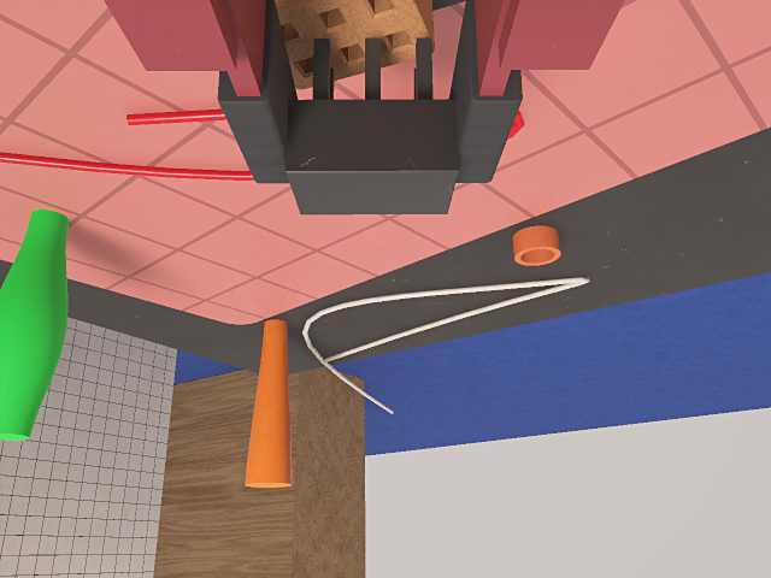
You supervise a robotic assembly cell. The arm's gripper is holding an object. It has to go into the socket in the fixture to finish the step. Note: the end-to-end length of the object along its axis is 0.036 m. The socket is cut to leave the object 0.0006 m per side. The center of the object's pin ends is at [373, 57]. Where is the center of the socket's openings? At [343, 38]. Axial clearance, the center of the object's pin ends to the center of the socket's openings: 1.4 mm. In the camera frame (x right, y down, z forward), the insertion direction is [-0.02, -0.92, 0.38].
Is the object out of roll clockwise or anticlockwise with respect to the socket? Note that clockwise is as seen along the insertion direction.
clockwise
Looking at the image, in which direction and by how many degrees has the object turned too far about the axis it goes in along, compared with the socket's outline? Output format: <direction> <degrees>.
clockwise 21
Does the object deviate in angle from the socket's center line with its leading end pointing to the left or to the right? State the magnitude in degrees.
right, 1°
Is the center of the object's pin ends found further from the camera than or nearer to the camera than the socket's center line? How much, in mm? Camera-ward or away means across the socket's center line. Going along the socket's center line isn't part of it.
further, 5 mm
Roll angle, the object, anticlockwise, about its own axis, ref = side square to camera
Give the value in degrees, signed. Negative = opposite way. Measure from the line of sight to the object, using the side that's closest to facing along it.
+1
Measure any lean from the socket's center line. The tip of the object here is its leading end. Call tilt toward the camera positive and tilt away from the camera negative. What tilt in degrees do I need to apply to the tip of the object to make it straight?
-7°
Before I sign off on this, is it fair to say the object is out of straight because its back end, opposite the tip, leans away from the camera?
Yes
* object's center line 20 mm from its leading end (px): [373, 131]
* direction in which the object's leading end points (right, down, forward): [0.00, -0.97, 0.26]
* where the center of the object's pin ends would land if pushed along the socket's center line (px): [373, 53]
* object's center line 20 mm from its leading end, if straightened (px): [374, 125]
